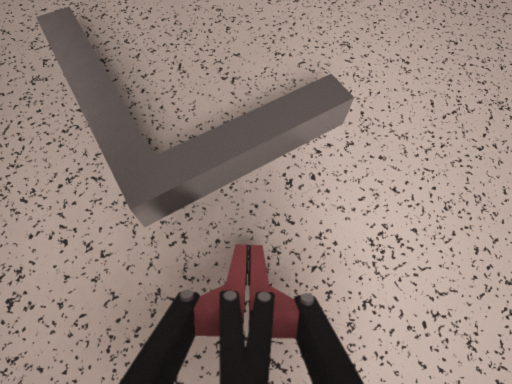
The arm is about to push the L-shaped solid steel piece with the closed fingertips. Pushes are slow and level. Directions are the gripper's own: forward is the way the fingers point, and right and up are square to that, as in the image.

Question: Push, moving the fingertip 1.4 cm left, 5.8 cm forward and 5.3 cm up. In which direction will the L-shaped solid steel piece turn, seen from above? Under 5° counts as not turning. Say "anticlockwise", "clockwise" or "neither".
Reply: anticlockwise
